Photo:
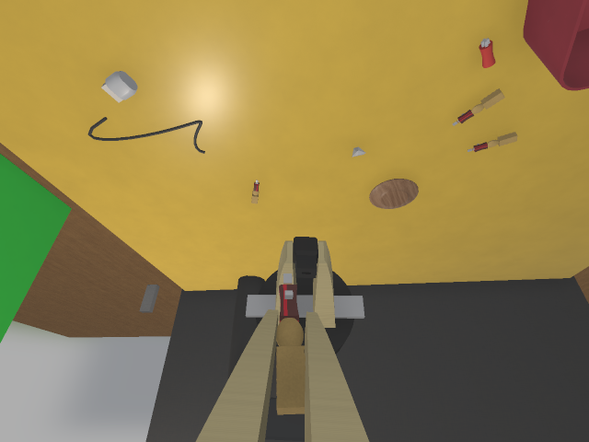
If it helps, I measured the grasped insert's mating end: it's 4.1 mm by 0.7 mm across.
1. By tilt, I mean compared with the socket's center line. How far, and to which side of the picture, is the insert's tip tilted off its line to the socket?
2.6° to the left
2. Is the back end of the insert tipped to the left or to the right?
right
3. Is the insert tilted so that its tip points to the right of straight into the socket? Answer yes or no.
no
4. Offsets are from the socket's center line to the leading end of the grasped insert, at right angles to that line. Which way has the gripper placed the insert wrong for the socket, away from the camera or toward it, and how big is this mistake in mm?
Toward the camera, 2 mm.
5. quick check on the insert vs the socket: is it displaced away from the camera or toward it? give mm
toward the camera, 2 mm
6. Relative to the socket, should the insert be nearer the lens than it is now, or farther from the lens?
Farther
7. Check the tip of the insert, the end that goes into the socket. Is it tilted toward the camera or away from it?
Toward the camera
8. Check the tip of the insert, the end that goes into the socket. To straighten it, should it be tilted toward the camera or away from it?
Away from it
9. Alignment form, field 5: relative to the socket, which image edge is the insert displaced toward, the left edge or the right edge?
Left edge
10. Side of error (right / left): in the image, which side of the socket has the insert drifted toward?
Left
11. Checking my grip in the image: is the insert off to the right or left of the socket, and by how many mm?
Left, 9 mm
